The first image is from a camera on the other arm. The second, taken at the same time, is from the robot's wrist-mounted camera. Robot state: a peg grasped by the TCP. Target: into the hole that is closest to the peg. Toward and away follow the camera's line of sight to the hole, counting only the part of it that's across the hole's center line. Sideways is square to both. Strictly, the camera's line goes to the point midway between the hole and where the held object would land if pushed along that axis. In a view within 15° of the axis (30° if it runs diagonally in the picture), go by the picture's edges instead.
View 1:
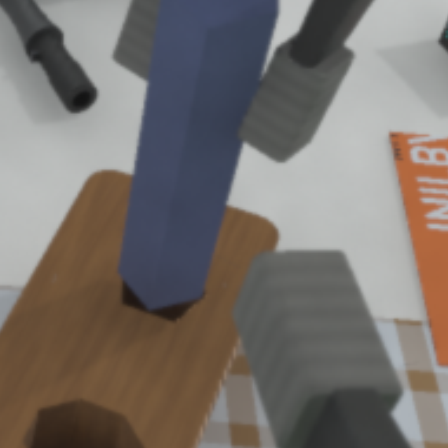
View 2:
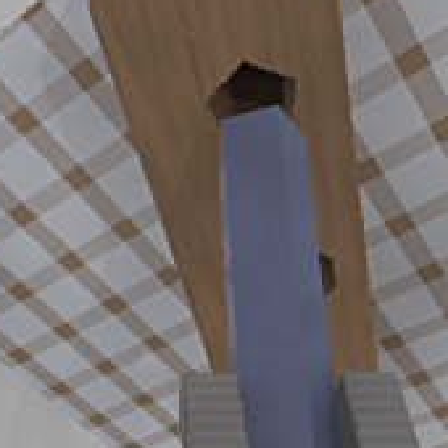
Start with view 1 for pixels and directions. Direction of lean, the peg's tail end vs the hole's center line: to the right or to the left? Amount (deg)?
Left, 2°
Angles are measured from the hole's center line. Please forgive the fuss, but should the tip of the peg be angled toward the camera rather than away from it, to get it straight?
Yes
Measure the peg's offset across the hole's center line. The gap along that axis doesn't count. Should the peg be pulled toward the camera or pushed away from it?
pushed
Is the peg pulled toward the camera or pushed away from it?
pulled
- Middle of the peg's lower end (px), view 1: [163, 273]
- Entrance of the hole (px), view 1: [160, 288]
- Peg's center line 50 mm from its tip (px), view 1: [195, 125]
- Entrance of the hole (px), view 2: [253, 106]
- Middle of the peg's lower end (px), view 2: [257, 139]
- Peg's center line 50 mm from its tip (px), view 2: [277, 366]
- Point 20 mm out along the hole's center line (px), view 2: [255, 166]
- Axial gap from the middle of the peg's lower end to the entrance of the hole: 6.9 mm
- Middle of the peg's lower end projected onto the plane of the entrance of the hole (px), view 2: [256, 119]
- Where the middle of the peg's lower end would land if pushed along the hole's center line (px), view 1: [156, 297]
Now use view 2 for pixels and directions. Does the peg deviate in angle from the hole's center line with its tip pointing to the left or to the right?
Left
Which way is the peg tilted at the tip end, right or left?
Left
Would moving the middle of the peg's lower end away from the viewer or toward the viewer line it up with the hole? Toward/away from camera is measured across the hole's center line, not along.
Toward
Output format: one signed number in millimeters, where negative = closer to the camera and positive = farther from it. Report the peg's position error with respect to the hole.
2.8
